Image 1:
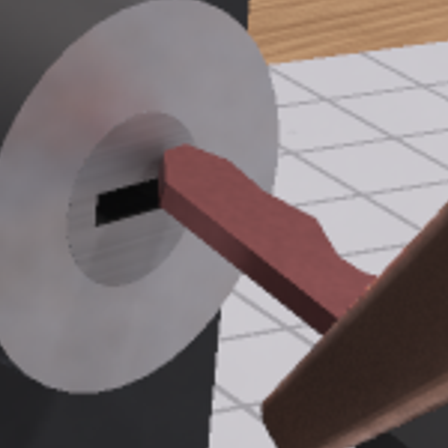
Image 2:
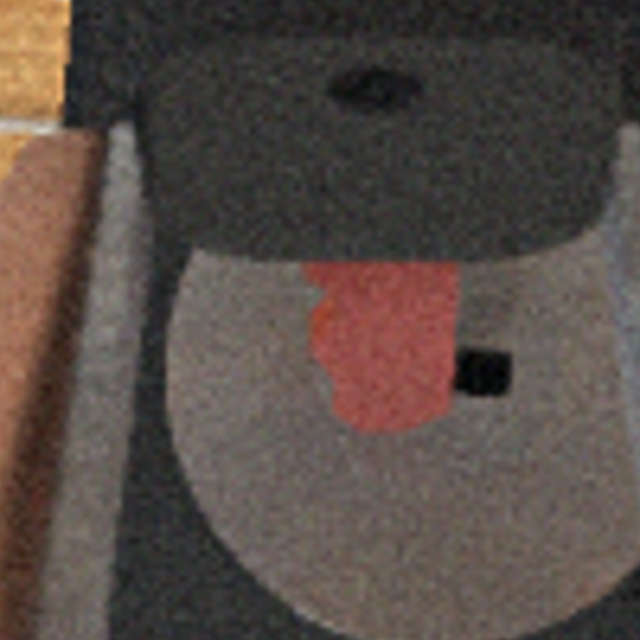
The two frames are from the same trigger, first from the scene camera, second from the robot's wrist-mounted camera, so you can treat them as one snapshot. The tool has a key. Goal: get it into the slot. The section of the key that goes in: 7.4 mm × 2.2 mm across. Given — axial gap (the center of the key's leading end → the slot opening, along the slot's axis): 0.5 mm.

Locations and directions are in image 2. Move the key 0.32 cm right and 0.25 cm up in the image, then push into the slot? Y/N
No. Tilt the key's back end 16 degrees down in the image, pivoting on its tip. Twist it 3 degrees clockwise, as seen from its back end. Then make that move, and push it straight in.
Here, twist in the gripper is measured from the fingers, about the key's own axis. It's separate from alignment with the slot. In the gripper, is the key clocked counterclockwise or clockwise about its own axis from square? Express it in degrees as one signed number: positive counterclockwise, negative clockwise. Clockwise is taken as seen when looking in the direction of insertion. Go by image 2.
0
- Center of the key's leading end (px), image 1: x=171, y=159
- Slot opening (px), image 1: x=134, y=199
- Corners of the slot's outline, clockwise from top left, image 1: x=96, y=194, x=173, y=172, x=171, y=205, x=94, y=227
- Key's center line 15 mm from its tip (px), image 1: x=313, y=270
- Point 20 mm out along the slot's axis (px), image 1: x=332, y=286
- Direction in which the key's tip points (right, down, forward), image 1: [-0.63, -0.60, 0.49]
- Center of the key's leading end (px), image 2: x=381, y=413
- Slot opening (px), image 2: x=440, y=370
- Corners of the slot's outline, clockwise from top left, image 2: x=370, y=342, x=512, y=351, x=509, y=397, x=367, y=389
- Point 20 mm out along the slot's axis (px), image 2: x=457, y=319
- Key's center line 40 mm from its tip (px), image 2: x=376, y=43
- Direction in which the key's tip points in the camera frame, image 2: [0.00, 0.43, 0.90]
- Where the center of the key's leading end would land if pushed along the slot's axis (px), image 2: x=381, y=414
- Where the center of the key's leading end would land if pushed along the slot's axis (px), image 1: x=167, y=157
